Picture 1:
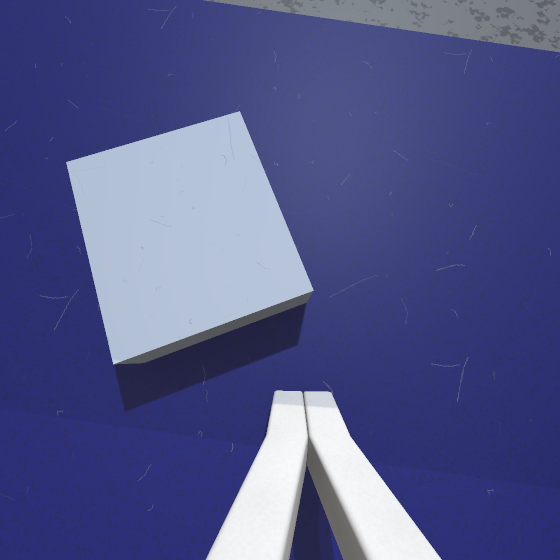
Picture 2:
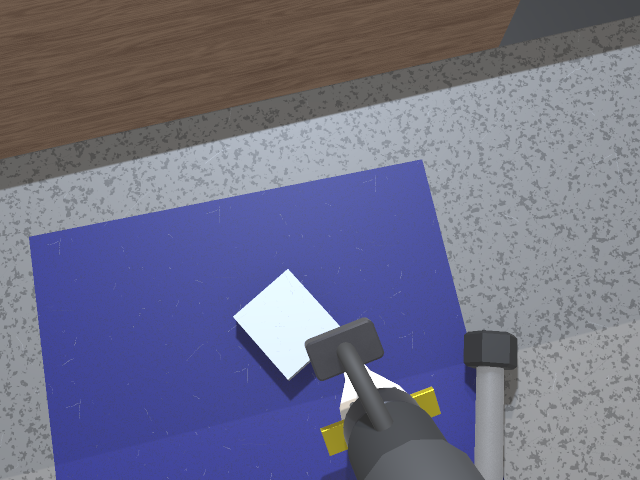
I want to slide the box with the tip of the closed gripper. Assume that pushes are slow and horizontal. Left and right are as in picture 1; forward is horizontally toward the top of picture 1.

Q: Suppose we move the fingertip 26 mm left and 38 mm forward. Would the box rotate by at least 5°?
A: No

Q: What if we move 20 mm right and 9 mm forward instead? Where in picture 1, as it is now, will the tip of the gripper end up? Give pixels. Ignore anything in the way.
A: (358, 379)
